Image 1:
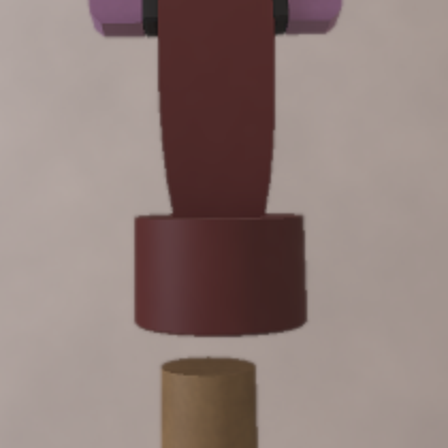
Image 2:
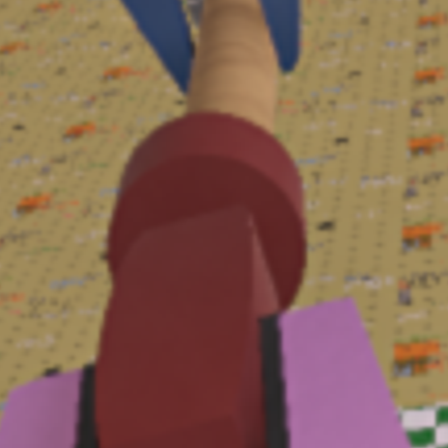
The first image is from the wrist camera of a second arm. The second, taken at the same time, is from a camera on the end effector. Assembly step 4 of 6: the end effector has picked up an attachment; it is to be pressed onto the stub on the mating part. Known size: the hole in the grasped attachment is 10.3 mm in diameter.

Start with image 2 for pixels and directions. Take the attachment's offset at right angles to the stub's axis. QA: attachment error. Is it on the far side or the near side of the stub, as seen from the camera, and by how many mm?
Far side, 1 mm
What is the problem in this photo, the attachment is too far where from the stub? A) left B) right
A
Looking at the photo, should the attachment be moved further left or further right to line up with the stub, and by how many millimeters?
Further right, 1 mm
